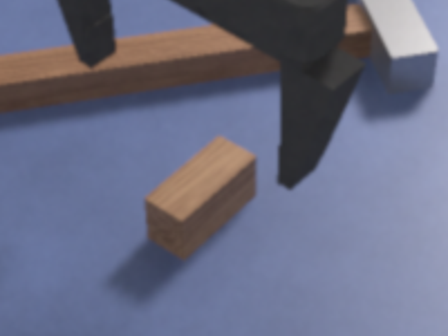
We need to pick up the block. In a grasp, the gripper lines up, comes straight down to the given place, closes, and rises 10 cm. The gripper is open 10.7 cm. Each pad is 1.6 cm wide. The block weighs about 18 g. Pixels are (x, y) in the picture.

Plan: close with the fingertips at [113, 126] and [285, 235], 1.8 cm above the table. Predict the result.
It's held firmly, and lifts cleanly.
